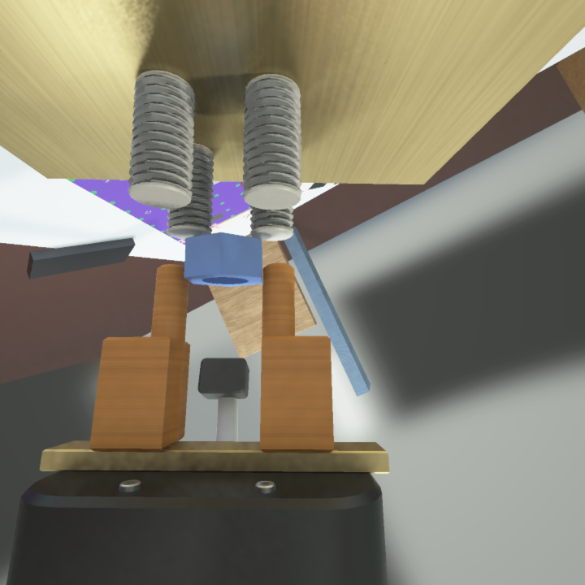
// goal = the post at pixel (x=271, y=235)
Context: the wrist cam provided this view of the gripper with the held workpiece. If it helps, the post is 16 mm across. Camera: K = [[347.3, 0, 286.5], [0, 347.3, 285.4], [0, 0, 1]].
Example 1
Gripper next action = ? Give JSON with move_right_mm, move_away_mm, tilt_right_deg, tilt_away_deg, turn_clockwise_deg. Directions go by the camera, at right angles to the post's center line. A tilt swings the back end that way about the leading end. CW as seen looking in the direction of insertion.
{"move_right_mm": 16.2, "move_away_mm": -2.4, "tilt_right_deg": 0, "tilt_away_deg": 0, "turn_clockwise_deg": 0}
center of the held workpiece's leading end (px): (226, 243)
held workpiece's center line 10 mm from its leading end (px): (225, 271)
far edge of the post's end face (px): (270, 240)
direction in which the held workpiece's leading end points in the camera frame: [-0.01, -0.99, 0.14]
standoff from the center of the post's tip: 2.8 mm
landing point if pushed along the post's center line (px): (226, 236)
